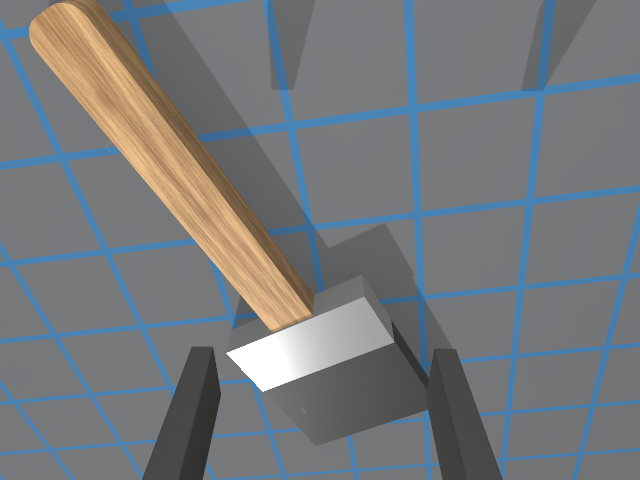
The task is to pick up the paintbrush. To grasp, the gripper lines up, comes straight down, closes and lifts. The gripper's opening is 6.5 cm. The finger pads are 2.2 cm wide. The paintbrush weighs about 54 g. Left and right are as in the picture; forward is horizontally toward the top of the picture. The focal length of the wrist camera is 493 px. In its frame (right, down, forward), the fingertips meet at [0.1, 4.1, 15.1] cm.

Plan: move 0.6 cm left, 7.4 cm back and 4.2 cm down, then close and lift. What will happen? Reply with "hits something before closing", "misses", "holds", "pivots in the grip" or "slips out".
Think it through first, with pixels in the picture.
Open fingertips: [239, 411] and [381, 412]
Their height above the table: 0.4 cm
Way in: a finger hits the paintbrush at [398, 411].
Answer: hits something before closing

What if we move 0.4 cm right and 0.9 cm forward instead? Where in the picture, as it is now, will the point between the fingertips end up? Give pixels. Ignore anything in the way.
[335, 352]

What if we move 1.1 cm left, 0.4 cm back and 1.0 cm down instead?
[290, 357]
